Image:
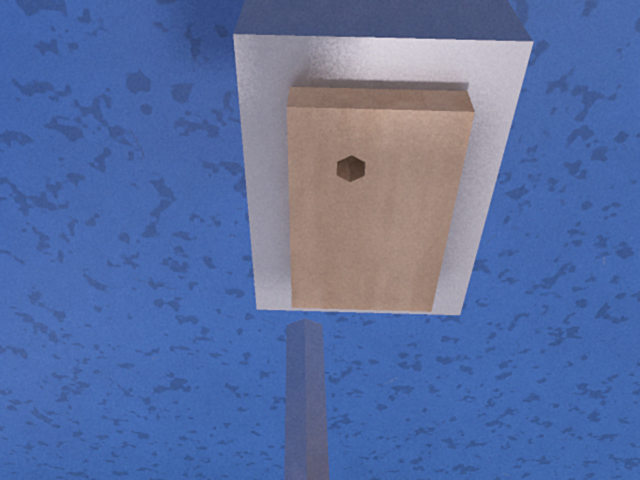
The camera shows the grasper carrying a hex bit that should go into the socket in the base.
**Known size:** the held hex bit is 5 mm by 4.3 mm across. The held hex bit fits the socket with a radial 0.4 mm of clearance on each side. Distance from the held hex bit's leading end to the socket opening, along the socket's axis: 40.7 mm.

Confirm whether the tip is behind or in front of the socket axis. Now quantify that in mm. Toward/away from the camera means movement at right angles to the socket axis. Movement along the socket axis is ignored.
4.6 mm in front

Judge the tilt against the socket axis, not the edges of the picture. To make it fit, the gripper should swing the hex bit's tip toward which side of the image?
Right

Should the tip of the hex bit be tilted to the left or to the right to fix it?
The tip should be tilted to the right.

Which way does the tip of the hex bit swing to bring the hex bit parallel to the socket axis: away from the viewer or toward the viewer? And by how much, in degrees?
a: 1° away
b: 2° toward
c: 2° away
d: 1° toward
c

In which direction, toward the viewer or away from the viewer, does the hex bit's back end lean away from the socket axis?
Away

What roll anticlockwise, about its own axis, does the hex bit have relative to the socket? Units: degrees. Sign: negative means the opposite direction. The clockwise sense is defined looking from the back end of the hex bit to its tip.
0
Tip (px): (304, 329)
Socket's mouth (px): (350, 168)
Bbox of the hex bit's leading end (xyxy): [286, 317, 322, 340]
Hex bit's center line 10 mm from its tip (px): (305, 403)
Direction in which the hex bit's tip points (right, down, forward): [-0.03, -0.69, 0.72]
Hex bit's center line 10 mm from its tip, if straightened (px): (300, 401)
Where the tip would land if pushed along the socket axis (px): (314, 146)
